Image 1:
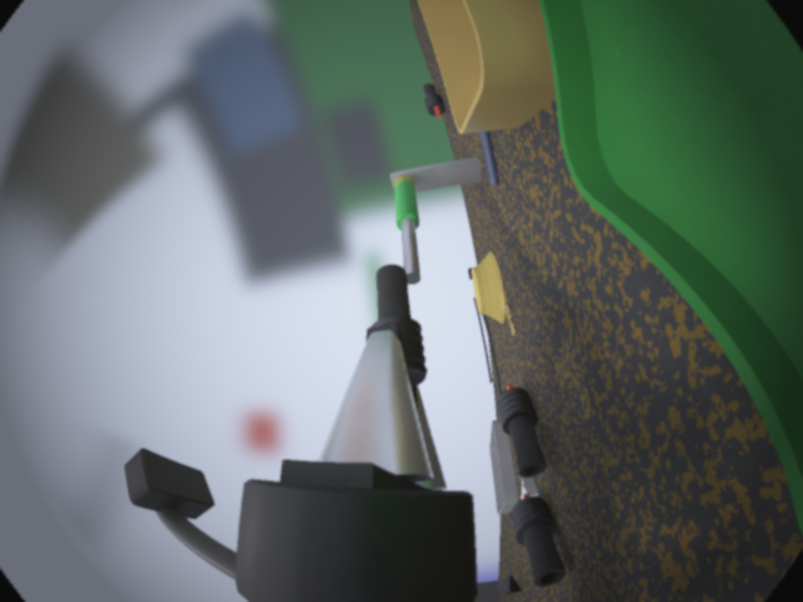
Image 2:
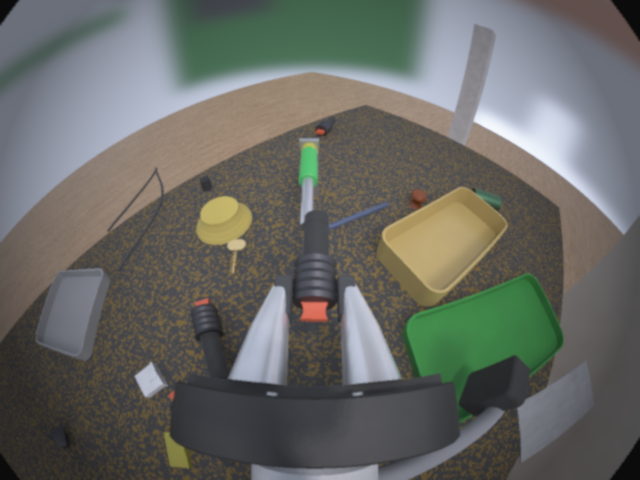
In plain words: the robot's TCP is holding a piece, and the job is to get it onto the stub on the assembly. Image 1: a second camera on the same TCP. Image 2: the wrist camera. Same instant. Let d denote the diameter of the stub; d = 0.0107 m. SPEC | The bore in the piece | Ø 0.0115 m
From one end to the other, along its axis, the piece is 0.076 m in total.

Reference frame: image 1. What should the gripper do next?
Swing the piece's rear end 3° left, pivoting on its leading end. Shift the piece 12.4 mm right and 5.5 mm farther from the camera. Then slide it straight on.
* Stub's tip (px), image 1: (412, 278)
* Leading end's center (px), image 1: (391, 274)
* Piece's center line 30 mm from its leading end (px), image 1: (394, 315)
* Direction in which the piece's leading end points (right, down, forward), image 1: [-0.06, -0.76, 0.64]
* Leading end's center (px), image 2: (316, 218)
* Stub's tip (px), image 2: (306, 226)
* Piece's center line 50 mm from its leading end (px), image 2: (315, 278)
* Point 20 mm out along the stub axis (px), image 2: (305, 247)
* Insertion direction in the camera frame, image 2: [0.00, -0.77, 0.64]
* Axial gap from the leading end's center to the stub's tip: 1.5 mm
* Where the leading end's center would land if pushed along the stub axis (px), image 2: (316, 216)
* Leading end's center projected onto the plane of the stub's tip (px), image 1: (391, 273)
